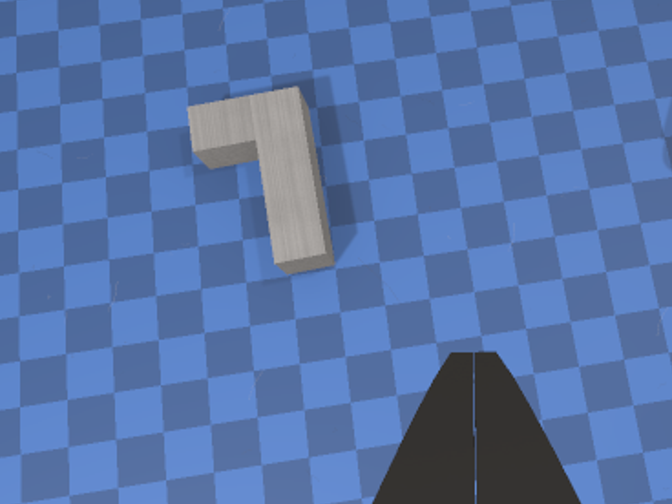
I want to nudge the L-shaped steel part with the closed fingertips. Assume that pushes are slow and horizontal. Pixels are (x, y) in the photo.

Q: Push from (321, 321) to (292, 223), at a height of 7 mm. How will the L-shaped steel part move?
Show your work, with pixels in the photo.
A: In the photo, it goes mostly up.
The center of mass is at (275, 168).
The push's line passes through the center of mass.
Pushing up, through the center of mass, slides it with almost no turn.
Answer: It slides along with almost no turn.
